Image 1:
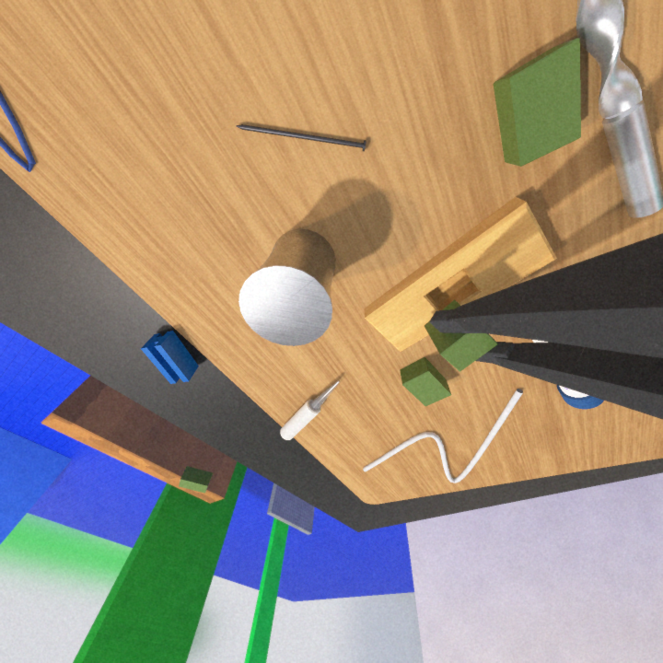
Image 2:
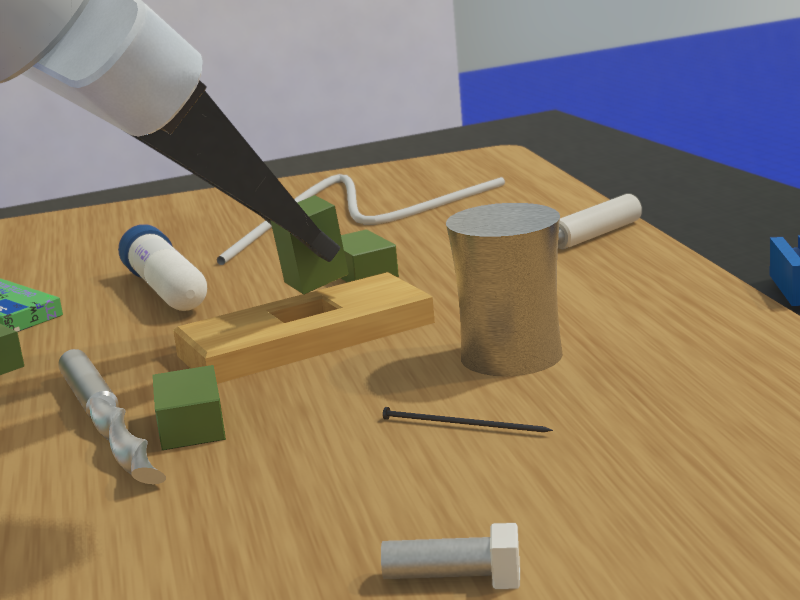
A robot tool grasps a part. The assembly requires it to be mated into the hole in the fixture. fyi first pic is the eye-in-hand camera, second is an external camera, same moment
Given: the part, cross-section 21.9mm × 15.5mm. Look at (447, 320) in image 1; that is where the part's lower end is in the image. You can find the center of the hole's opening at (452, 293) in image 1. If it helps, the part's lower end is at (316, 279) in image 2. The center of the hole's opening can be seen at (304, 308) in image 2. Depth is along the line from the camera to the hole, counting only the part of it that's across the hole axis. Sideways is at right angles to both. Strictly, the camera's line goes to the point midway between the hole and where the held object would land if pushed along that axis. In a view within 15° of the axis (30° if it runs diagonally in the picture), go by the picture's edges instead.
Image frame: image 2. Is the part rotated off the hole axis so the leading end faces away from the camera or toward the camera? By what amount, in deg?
Away, 8.3 degrees
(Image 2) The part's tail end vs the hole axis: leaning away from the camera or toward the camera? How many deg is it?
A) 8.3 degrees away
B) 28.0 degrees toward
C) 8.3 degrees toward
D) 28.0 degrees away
C
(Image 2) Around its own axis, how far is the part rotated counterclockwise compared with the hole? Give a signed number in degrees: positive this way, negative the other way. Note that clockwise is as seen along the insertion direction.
5.4
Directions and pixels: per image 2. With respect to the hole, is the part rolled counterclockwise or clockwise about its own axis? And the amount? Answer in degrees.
Counterclockwise, 5.4 degrees
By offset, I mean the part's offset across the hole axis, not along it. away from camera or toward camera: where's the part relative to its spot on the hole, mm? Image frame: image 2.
away from camera, 12 mm
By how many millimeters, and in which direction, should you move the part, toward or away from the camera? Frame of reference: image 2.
12 mm toward the camera
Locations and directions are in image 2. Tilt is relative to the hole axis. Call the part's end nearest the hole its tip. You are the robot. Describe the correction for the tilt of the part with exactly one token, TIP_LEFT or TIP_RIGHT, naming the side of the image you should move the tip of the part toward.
TIP_LEFT
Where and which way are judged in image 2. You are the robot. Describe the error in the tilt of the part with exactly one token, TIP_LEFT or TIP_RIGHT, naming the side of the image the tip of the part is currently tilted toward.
TIP_RIGHT
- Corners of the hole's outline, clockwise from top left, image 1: (425, 296), (463, 270), (479, 291), (441, 314)
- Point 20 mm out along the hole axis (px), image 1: (463, 312)
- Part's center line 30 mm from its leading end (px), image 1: (467, 347)
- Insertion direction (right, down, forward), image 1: [0.07, -0.60, 0.80]
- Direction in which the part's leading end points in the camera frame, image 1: [0.05, -0.46, 0.89]
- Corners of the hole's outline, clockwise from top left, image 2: (268, 310), (321, 296), (339, 307), (285, 321)
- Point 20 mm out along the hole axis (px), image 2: (298, 261)
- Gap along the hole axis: 0.8 cm
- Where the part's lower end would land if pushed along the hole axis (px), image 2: (318, 297)
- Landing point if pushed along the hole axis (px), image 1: (443, 313)
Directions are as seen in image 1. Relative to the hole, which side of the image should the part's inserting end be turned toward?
Right
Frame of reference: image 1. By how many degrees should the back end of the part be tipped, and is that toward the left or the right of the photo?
6.4°, toward the left.
